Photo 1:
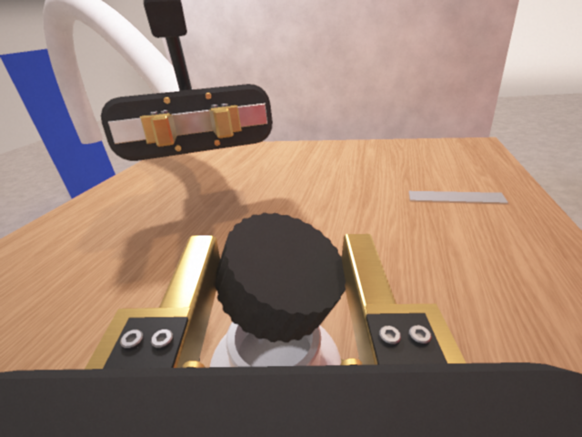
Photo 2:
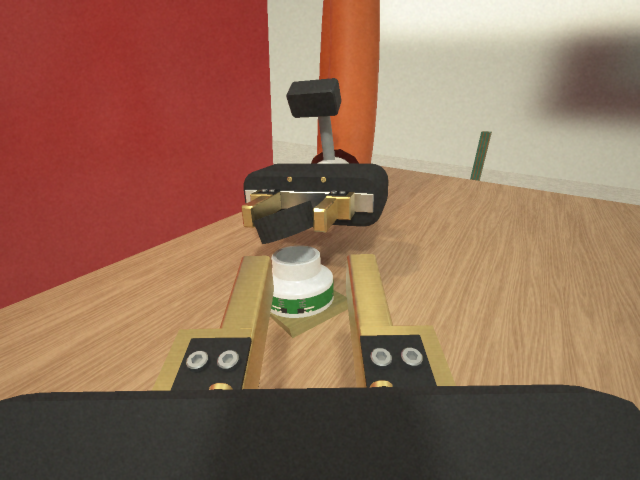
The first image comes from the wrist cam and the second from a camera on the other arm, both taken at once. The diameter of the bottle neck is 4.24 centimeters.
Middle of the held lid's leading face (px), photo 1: x=273, y=286
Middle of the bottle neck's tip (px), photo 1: x=273, y=334
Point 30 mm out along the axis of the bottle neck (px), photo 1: x=270, y=286
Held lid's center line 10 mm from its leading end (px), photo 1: x=280, y=272
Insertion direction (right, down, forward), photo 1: [0.01, 0.83, 0.56]
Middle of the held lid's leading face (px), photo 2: x=290, y=233
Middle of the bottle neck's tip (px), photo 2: x=295, y=254
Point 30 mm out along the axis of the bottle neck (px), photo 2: x=293, y=221
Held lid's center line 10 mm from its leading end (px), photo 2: x=286, y=222
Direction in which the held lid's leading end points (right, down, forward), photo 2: [0.34, 0.93, 0.13]
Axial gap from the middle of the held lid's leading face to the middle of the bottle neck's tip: 22.1 mm
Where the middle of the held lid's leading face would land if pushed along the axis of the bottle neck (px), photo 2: x=292, y=257
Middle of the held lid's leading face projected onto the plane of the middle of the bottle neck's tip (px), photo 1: x=275, y=320
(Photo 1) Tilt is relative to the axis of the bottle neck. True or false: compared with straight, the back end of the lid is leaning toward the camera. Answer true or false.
true
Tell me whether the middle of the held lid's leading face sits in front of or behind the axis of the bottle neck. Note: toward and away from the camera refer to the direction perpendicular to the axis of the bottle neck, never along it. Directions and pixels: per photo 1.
Behind
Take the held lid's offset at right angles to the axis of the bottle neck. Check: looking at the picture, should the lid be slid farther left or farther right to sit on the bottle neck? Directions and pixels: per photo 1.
Farther left
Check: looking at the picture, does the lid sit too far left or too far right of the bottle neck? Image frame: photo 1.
Too far right
